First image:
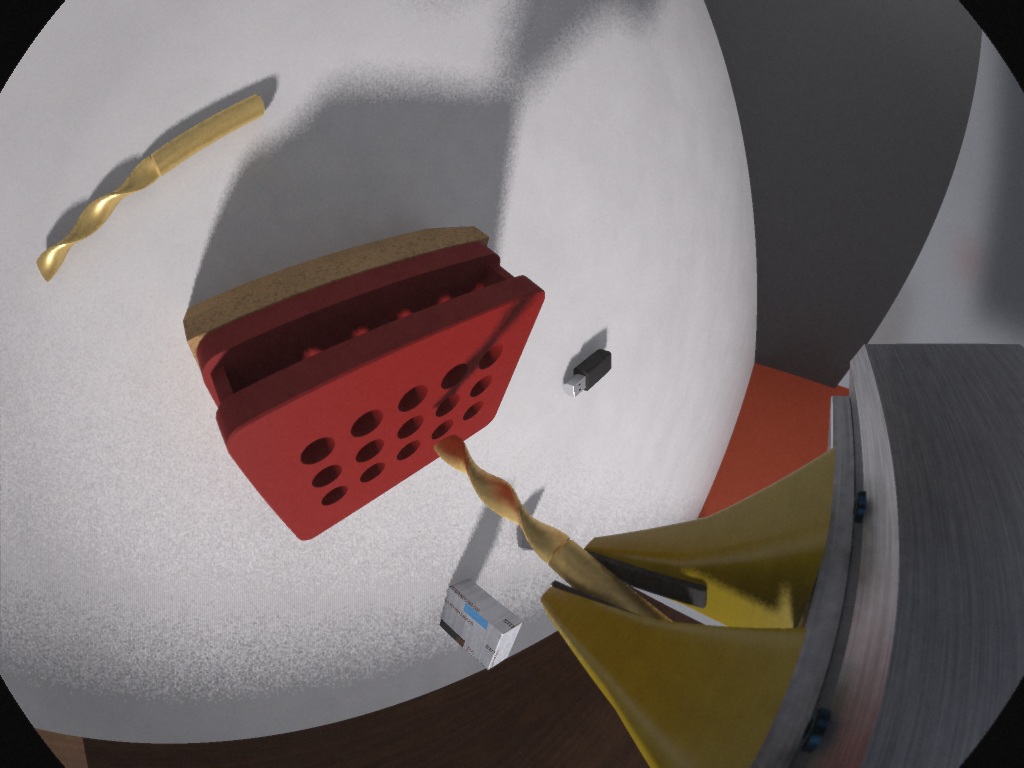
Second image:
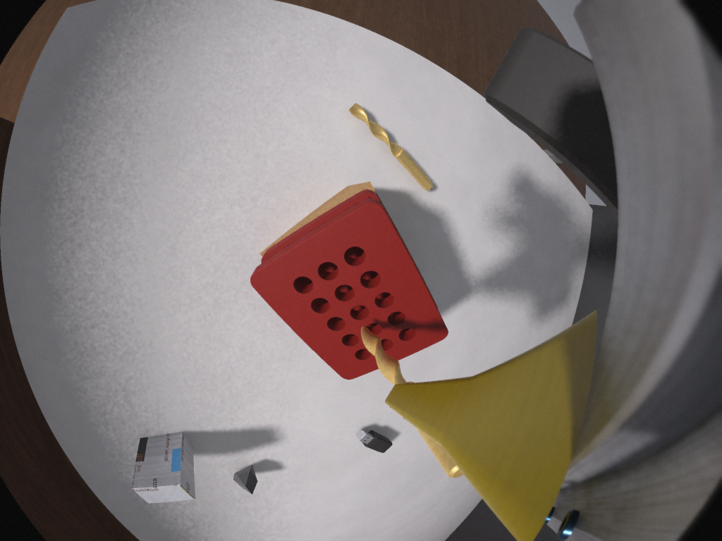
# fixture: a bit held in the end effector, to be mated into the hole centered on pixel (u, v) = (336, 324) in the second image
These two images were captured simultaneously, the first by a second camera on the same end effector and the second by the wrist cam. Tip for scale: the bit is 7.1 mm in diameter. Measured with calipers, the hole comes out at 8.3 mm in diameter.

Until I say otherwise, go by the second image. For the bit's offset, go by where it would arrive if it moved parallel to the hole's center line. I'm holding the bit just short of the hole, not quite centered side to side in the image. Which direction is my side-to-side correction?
Leftward.
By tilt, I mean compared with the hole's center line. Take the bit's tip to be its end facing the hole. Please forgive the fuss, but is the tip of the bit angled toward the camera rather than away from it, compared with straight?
No
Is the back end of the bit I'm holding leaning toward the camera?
Yes.
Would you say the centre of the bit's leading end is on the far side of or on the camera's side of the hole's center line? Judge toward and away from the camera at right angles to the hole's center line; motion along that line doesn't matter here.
camera's side
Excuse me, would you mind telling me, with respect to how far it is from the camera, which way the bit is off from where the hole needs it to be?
Too near the camera
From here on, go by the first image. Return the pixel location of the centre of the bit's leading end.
[445, 442]
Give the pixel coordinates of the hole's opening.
[408, 450]
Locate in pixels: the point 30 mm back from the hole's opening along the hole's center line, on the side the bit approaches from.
[479, 532]
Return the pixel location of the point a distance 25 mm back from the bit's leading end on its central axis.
[511, 507]
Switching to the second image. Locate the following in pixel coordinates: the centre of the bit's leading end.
[366, 332]
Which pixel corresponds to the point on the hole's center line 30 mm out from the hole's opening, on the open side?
[335, 377]
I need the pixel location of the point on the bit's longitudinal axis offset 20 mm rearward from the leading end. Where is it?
[383, 357]
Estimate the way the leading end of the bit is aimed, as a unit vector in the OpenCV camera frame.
[-0.28, -0.24, 0.93]
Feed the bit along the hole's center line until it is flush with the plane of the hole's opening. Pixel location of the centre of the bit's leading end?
[364, 319]
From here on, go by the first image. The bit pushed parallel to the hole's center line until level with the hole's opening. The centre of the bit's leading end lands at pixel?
[425, 418]
